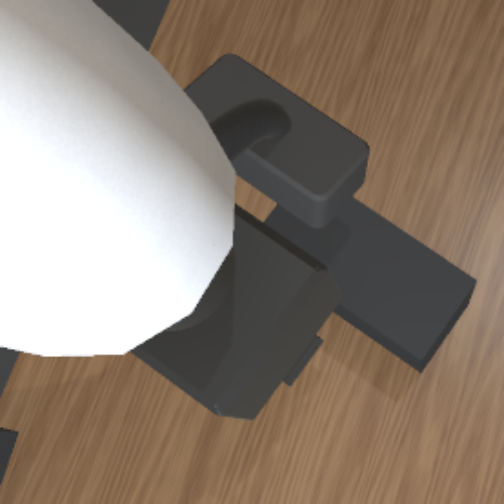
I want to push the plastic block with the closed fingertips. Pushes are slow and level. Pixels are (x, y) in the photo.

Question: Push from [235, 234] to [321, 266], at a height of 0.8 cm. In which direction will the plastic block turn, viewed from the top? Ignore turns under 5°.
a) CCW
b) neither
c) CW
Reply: b
